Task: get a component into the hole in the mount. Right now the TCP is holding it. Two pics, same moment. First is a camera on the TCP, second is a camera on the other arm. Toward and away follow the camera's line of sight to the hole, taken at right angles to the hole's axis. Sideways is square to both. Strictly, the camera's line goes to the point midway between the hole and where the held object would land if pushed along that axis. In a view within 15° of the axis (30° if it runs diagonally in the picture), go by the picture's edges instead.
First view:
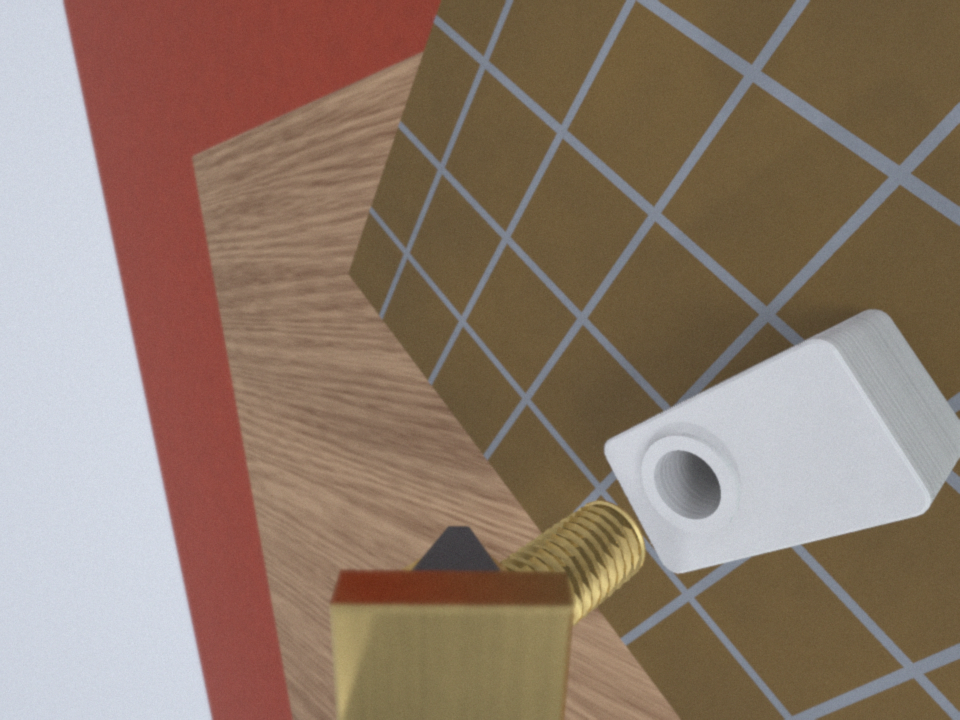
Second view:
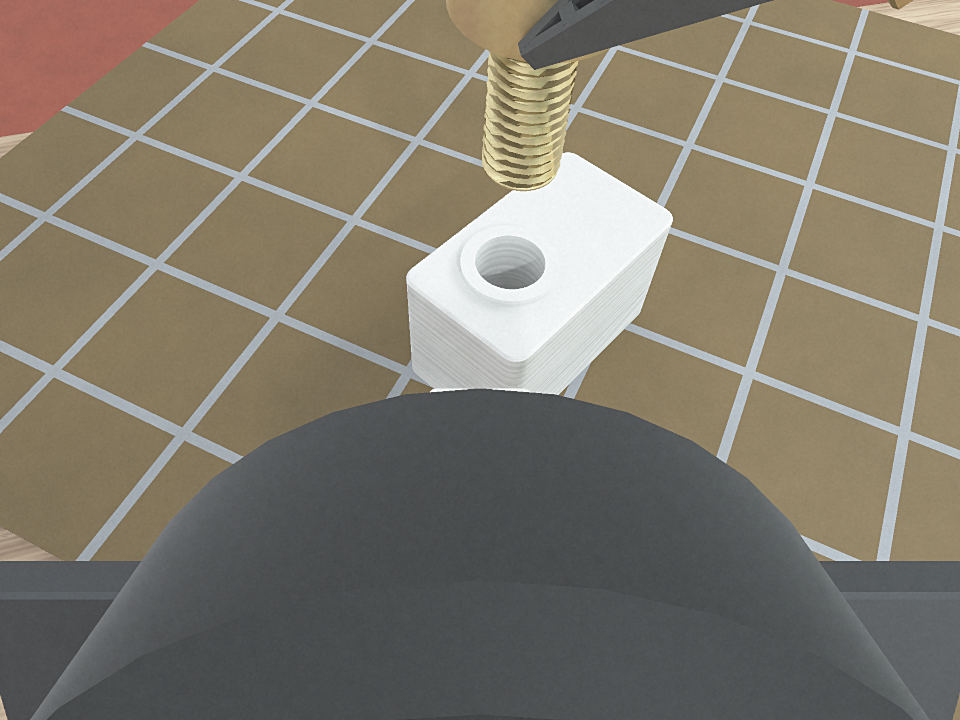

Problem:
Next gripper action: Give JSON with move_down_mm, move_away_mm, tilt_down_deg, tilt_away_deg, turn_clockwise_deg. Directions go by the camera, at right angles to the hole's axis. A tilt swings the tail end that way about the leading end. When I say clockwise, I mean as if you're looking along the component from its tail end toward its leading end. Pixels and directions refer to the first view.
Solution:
{"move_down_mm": 0.1, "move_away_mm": -0.1, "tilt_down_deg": -1, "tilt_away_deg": -2, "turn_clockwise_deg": 0}
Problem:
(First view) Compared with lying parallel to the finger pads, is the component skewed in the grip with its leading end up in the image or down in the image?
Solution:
Up
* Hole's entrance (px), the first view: (686, 484)
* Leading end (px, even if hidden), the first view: (612, 536)
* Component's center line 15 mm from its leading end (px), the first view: (575, 564)
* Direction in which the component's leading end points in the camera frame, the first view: [0.71, -0.24, 0.66]
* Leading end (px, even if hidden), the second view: (520, 164)
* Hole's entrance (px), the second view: (510, 261)
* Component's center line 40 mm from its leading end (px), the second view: (537, 20)
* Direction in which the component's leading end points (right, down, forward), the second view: [-0.04, 0.52, 0.85]
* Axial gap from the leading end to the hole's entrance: 36.8 mm
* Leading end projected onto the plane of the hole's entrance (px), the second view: (509, 261)
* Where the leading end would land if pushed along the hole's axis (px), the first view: (685, 484)
